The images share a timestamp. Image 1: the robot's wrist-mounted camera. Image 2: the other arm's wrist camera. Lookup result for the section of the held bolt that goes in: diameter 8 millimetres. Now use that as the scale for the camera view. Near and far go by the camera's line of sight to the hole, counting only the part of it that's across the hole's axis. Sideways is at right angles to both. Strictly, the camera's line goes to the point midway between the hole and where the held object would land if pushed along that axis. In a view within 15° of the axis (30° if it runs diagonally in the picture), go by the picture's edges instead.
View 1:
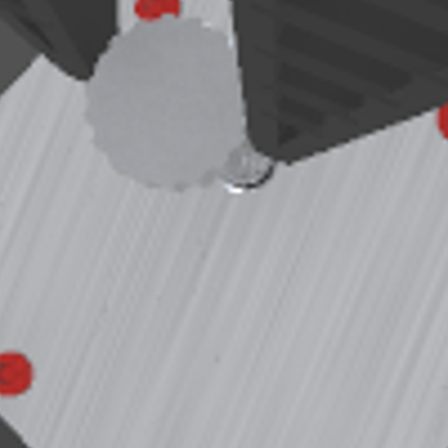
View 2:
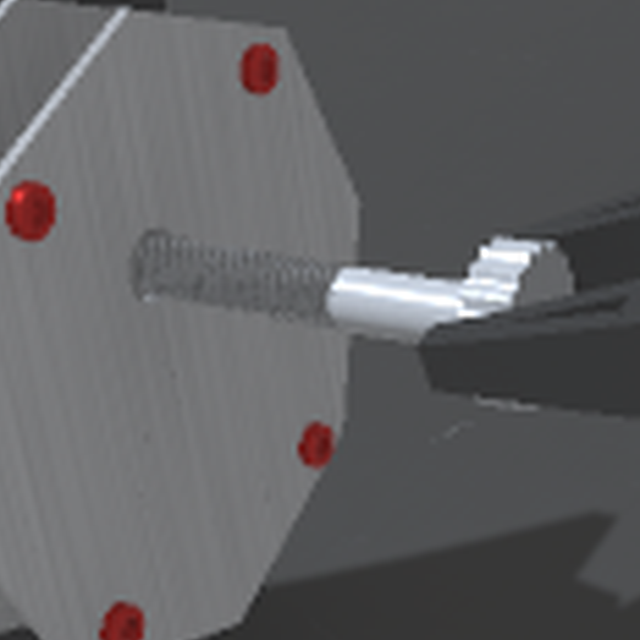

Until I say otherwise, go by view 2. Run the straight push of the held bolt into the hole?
Yes. It's lined up and straight, so slide it straight in.
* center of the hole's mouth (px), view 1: (244,159)
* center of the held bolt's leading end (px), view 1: (245,158)
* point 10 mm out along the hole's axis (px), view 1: (232,150)
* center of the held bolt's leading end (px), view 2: (155,264)
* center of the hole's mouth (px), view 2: (153,264)
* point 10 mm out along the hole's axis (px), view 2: (221,277)
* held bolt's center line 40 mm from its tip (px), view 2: (446,314)
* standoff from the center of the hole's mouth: 0.2 mm
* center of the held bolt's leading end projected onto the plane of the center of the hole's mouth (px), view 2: (153,263)
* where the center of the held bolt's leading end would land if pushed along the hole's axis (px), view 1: (245,159)
